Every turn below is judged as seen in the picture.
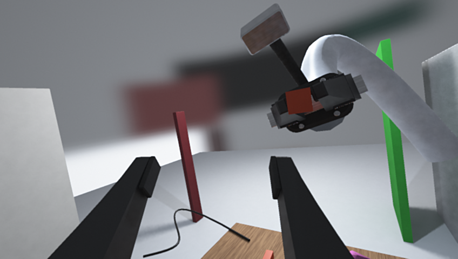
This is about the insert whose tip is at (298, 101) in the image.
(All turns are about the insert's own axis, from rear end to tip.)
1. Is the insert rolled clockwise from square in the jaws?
yes
